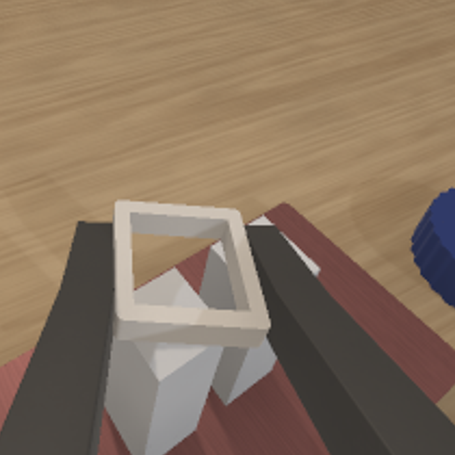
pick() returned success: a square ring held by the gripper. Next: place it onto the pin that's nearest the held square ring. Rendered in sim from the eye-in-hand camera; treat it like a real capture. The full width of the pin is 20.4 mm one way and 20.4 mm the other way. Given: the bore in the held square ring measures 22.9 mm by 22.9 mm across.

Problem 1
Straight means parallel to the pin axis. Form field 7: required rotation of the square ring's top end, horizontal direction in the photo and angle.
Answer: Left, 3°
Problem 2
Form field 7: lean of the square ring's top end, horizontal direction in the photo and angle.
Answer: Right, 3°
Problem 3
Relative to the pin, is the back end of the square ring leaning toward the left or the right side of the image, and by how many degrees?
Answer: Toward the right side, 3 degrees
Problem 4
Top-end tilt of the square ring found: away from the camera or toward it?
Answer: The top end is tilted 4° away from the camera.
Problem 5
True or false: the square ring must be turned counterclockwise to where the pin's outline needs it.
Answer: True
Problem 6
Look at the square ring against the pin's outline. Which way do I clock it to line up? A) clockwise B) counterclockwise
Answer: B
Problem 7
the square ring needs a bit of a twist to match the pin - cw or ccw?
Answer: ccw
